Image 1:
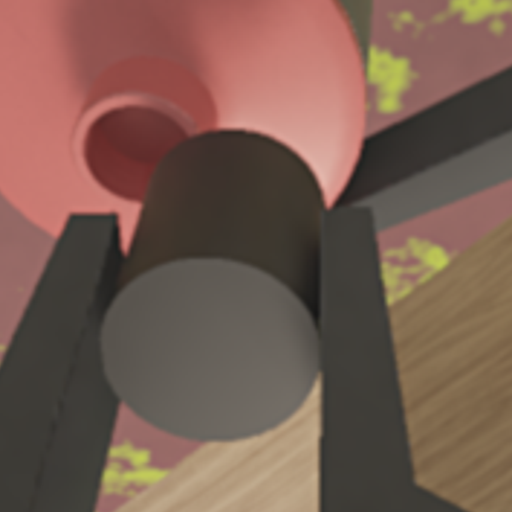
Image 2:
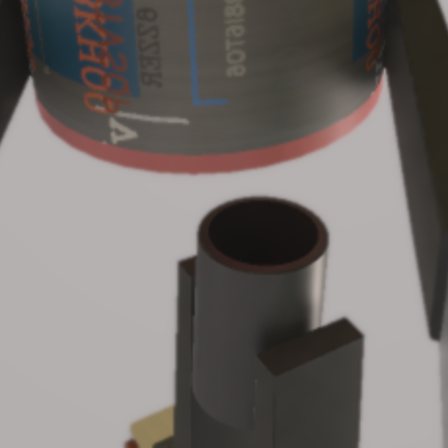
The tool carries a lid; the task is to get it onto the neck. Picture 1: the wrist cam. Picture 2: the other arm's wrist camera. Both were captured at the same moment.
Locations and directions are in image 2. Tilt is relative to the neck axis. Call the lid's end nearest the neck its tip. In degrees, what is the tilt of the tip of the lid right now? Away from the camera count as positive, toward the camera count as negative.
+4.8°
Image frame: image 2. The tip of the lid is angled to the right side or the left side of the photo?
It is angled to the right side.
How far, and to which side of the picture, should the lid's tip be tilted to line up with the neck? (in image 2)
4.0° to the left
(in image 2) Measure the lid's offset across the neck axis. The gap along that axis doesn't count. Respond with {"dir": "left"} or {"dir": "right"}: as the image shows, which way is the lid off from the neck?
{"dir": "right"}
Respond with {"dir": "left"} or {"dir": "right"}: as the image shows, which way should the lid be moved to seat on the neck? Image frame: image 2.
{"dir": "left"}
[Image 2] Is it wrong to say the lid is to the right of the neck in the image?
No
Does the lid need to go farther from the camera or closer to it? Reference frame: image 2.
Farther from the camera, by 10 mm.
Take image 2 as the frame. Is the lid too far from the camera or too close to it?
Too close to the camera, by 10 mm.
